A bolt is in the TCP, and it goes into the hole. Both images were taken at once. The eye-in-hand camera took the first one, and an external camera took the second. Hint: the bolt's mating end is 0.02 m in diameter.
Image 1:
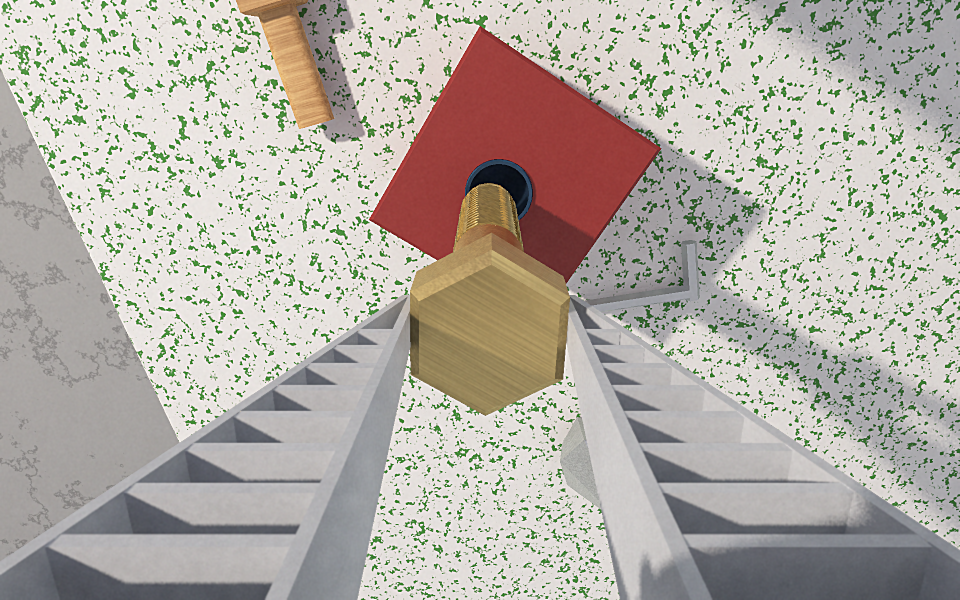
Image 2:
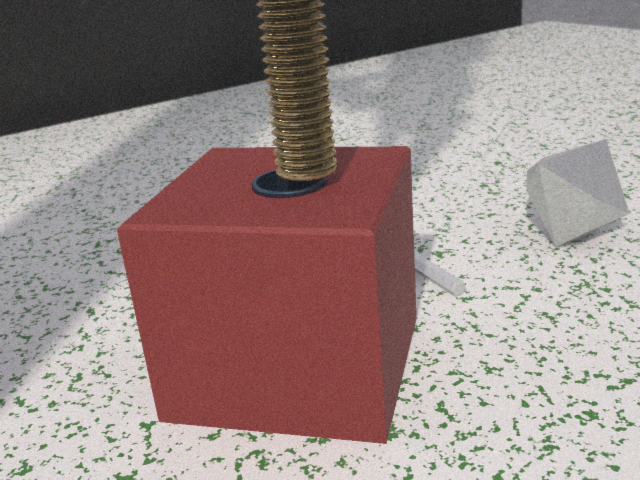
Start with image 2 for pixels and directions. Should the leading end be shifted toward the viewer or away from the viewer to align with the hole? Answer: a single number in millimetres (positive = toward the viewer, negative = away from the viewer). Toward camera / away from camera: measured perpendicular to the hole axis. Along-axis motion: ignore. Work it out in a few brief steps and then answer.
Leading end at (306, 171), hole at (289, 179)
Gap along the axis ≈ 2.9 mm
Pushed straight in, it lands at (307, 179)
Its miss has a component of 2.4 px toward the viewer
Scale that way ≈ 1.04 px/mm
Offset = 2.4 / 1.04 = 2.3 mm
So: -2.3
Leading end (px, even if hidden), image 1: (488, 210)
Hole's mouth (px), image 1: (498, 194)
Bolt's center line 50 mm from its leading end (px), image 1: (488, 248)
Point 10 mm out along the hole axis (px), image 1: (499, 200)
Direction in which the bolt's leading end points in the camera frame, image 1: [0.00, -0.35, 0.94]
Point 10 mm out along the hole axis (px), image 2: (285, 149)
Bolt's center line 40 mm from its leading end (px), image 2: (294, 44)
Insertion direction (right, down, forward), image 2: [0.08, 0.91, 0.41]
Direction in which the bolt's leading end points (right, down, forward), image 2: [0.08, 0.91, 0.41]
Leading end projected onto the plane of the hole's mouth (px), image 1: (488, 208)
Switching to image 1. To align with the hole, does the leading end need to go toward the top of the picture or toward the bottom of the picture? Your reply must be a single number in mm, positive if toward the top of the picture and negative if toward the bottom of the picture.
+5.1
